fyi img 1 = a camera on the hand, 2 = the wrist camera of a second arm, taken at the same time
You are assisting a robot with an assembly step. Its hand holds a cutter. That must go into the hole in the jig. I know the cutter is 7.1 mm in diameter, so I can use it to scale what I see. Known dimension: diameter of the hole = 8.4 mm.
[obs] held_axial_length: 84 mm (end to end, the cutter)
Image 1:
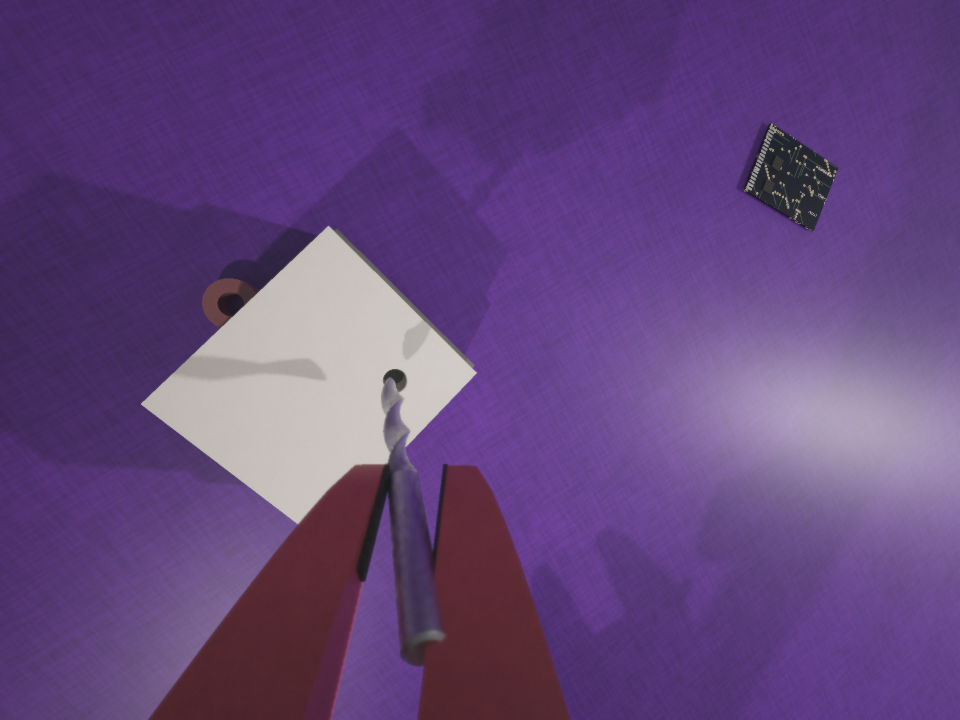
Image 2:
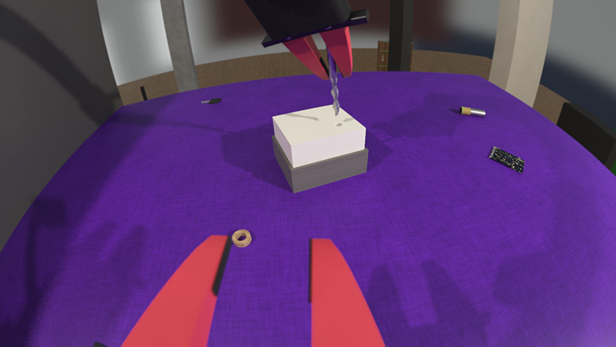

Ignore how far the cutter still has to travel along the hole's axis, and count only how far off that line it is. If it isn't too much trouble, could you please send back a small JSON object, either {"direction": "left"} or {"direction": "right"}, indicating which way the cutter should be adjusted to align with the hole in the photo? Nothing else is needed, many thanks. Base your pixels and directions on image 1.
{"direction": "right"}
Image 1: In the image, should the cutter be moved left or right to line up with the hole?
Right
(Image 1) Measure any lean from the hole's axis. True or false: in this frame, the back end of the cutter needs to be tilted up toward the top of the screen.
True
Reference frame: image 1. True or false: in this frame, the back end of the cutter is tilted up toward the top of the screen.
False
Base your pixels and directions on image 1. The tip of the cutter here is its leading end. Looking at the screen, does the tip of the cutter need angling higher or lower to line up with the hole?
Lower
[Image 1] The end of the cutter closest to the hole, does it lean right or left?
It leans left.
